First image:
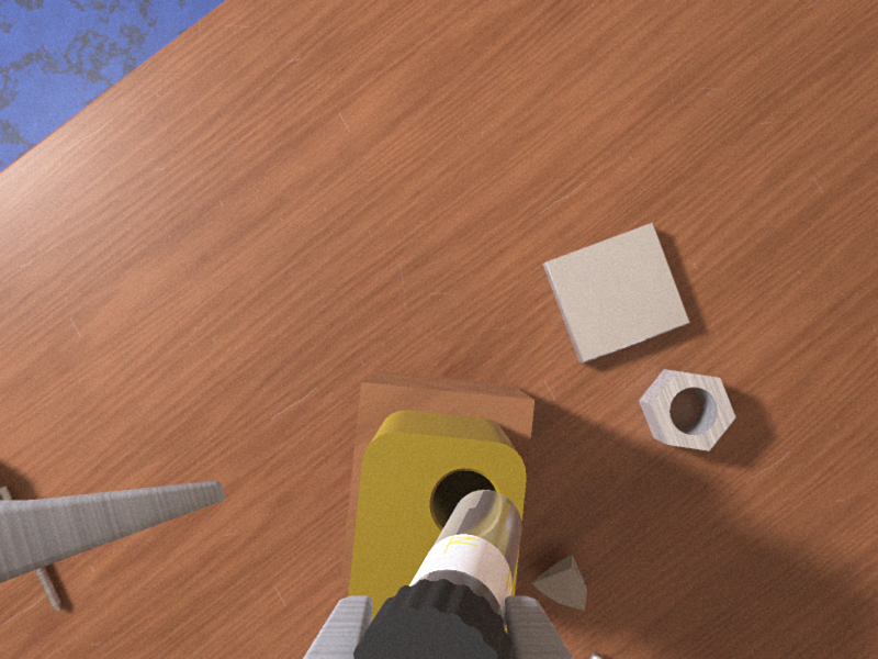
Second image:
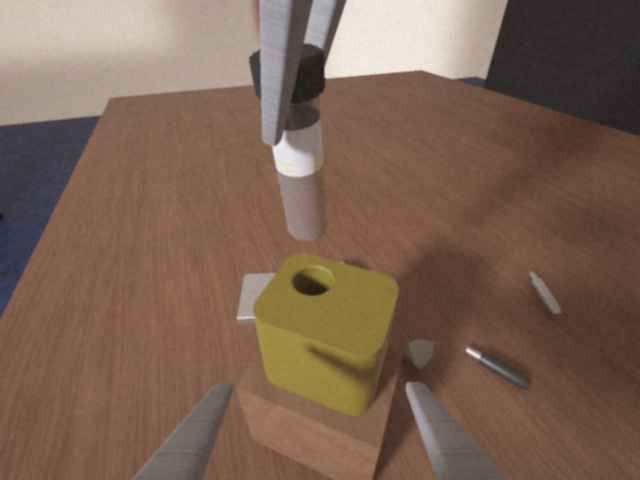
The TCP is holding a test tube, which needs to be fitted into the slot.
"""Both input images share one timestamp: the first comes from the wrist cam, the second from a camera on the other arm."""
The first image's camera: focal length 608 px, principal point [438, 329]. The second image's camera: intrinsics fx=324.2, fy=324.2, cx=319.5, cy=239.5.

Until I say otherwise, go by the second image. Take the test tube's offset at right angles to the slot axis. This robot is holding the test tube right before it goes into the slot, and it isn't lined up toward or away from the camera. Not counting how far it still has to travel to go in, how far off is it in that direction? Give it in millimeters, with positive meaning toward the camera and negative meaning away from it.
-5 mm
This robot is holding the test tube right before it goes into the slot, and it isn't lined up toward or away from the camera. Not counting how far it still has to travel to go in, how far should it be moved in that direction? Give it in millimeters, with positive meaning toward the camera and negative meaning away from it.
+5 mm
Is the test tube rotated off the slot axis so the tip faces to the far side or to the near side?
Far side
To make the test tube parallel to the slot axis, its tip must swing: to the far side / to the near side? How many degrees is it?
Near side, 10°
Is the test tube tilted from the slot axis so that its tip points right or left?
Right
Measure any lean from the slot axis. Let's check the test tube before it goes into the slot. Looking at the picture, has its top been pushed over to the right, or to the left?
Left
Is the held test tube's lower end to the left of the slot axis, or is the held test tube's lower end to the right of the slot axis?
Left
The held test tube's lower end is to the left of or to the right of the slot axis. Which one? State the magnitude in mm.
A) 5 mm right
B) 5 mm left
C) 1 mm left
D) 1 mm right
C
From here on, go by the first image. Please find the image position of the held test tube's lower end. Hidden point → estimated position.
[487, 523]
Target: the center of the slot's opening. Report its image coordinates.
[465, 504]
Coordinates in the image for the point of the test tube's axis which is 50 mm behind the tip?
[450, 623]
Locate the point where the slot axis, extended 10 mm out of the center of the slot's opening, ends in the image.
[467, 515]
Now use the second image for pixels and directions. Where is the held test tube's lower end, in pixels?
[307, 227]
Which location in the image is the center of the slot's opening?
[312, 279]
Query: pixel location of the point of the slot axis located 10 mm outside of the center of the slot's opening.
[312, 263]
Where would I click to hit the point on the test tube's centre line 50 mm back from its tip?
[293, 116]
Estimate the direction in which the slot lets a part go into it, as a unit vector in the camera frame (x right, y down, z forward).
[0.01, 0.79, 0.61]
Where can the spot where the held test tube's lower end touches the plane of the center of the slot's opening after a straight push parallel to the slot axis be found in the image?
[309, 273]
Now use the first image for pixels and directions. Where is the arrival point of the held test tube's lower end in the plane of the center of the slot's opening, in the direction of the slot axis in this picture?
[479, 494]
